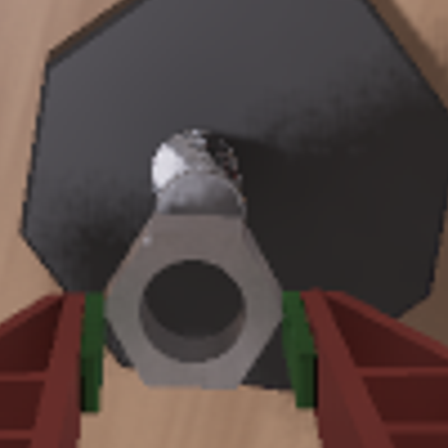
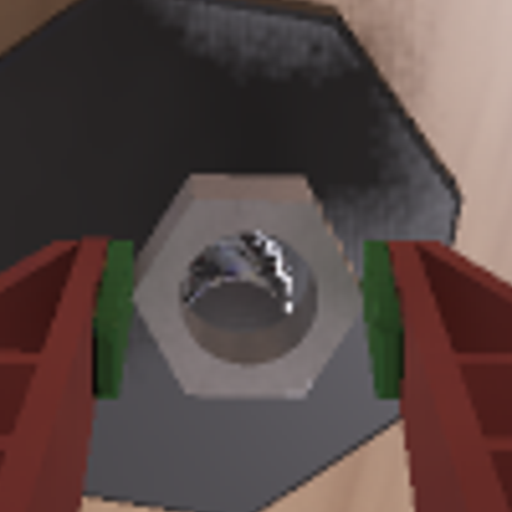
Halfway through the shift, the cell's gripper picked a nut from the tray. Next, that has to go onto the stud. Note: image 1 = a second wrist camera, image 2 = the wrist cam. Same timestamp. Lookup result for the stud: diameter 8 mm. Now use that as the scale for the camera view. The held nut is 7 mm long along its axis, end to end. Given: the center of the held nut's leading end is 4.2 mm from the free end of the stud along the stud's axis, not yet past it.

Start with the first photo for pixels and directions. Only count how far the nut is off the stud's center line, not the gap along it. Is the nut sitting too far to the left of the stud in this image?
Yes
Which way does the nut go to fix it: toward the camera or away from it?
Toward the camera, 5.3 mm.
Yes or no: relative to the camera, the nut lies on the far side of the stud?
Yes
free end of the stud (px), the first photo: (199, 213)
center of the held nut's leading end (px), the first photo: (195, 288)
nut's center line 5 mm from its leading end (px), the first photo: (193, 305)
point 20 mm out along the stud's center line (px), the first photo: (205, 284)
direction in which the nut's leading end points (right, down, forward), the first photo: [0.04, -0.13, 0.99]
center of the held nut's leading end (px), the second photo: (243, 270)
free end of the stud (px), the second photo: (236, 331)
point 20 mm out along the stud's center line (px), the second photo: (234, 421)
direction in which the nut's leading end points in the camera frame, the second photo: [-0.04, -0.29, 0.96]
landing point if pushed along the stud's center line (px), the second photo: (243, 255)
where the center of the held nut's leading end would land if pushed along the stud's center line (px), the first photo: (194, 273)
